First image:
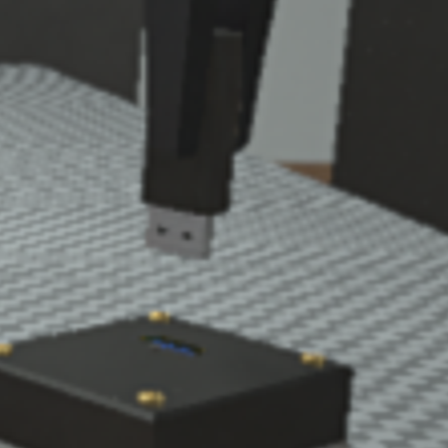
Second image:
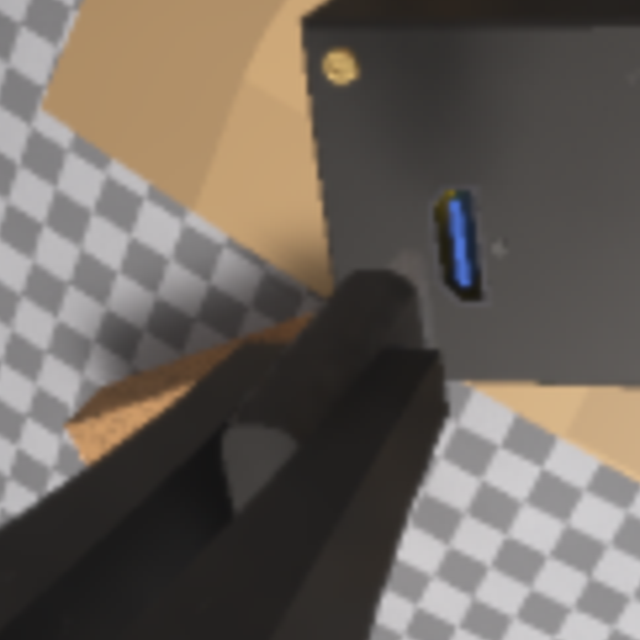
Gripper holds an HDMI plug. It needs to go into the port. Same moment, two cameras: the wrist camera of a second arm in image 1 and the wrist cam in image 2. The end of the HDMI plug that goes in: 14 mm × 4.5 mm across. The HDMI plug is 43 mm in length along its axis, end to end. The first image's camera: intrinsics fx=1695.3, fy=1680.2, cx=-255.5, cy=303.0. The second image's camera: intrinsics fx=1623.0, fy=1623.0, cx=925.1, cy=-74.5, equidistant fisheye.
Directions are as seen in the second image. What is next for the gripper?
It's lined up and straight, so slide it straight in.
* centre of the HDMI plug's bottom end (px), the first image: [180, 253]
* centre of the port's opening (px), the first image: [173, 344]
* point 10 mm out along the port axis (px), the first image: [177, 295]
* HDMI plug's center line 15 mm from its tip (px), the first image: [186, 177]
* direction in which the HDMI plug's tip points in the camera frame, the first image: [-0.01, 0.97, 0.25]
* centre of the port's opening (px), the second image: [457, 246]
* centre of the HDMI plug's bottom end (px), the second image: [413, 307]
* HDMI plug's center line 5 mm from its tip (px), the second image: [399, 326]
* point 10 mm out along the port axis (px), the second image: [434, 278]
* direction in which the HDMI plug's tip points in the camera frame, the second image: [0.01, -0.20, 0.98]
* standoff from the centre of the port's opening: 18.4 mm
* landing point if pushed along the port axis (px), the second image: [458, 246]
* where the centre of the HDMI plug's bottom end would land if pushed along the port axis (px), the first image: [173, 344]

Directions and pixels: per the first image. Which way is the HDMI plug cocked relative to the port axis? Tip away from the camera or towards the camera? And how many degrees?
0°
